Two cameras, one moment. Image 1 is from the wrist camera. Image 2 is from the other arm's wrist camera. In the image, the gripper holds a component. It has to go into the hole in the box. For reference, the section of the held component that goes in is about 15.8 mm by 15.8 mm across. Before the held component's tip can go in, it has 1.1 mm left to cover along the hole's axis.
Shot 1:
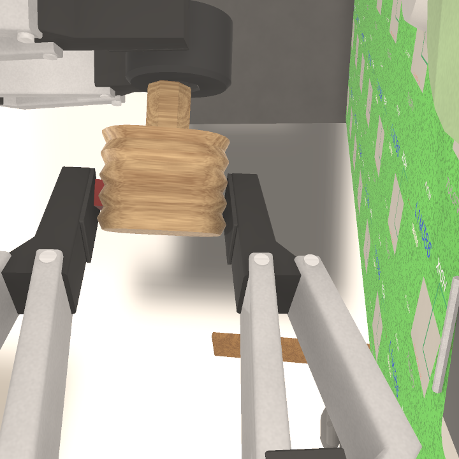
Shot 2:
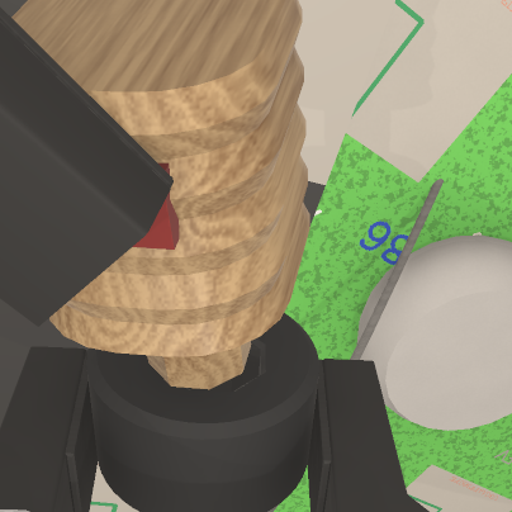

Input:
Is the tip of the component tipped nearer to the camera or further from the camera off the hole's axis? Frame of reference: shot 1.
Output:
further

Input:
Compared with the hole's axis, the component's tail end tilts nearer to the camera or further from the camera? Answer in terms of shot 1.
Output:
nearer

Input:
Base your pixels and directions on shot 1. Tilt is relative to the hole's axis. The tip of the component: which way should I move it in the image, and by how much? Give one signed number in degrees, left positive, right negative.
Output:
1.6°

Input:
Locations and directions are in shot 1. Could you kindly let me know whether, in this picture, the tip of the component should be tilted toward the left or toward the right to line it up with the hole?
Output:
The tip should be tilted toward the left.

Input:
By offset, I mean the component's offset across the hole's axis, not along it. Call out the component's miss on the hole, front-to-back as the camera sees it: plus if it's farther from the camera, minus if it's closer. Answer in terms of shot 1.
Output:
-2 mm

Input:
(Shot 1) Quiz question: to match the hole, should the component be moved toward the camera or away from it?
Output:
Away from it

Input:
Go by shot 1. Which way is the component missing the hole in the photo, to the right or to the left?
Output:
It's missing it to the left.

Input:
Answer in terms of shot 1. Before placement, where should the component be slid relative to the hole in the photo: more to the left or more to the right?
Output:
It should be slid more to the right.
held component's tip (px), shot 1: (169, 88)
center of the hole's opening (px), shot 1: (175, 87)
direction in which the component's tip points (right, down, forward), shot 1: [0.04, -1.00, 0.06]
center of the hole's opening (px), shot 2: (213, 355)
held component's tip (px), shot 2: (201, 357)
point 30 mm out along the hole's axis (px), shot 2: (215, 194)
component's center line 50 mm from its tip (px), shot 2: (152, 48)
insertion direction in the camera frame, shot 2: [-0.11, 0.69, 0.72]
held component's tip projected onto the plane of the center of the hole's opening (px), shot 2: (201, 362)
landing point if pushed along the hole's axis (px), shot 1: (169, 85)

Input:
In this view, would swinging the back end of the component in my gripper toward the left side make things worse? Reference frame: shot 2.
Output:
Yes

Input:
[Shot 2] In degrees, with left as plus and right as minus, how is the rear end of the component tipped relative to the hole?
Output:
+6.9°
